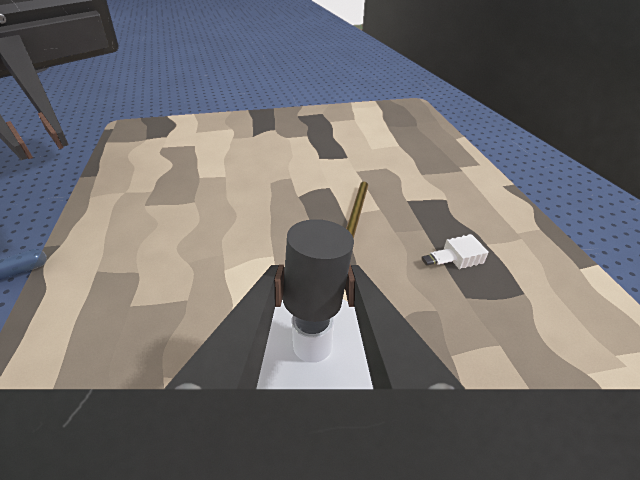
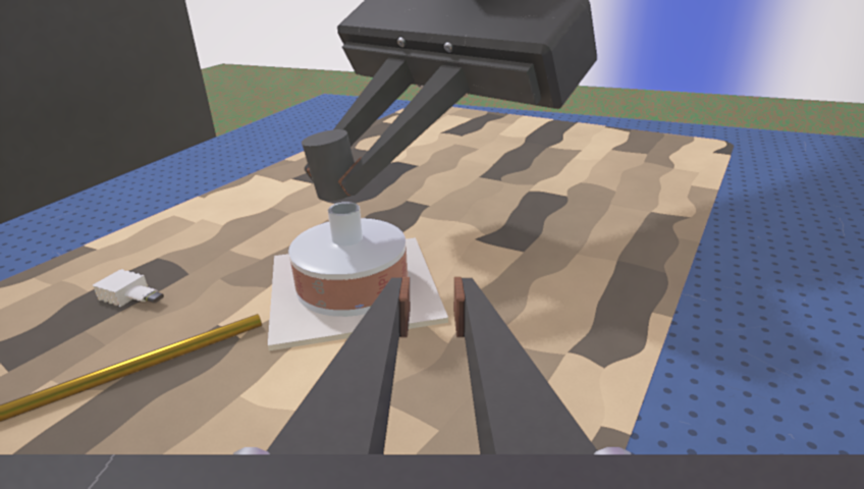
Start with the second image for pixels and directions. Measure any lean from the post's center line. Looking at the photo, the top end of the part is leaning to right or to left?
left
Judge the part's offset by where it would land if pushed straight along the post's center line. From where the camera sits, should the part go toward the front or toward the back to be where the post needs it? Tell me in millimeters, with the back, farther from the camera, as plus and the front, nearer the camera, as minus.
+1.1 mm
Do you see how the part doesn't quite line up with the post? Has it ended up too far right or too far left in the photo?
It's ended up too far left.
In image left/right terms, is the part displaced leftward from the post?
Yes
